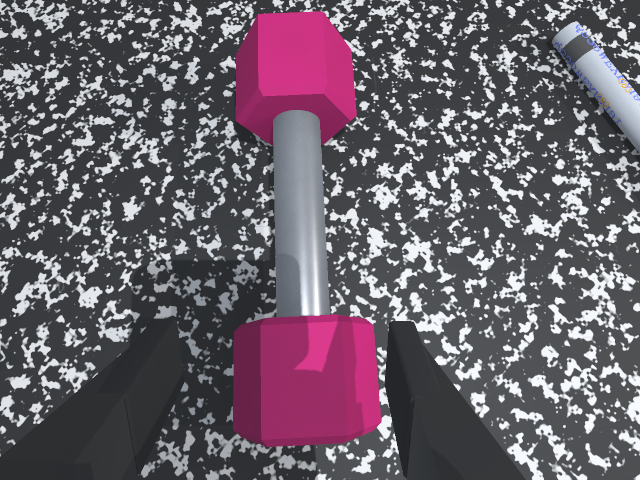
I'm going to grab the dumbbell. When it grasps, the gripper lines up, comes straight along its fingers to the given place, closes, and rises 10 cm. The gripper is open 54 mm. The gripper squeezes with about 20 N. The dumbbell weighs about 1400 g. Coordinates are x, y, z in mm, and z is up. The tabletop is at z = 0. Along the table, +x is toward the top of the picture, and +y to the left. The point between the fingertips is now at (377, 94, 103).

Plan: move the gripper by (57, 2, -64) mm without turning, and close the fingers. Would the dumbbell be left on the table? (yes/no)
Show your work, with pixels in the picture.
Open fingertips: (233, 223) and (354, 224)
Their height above the table: 39 mm
Way in: clear.
The fingers overlap it by 5 mm from their tips.
They meet a corner or a slope.
That's too steep for friction to hold.
Answer: yes
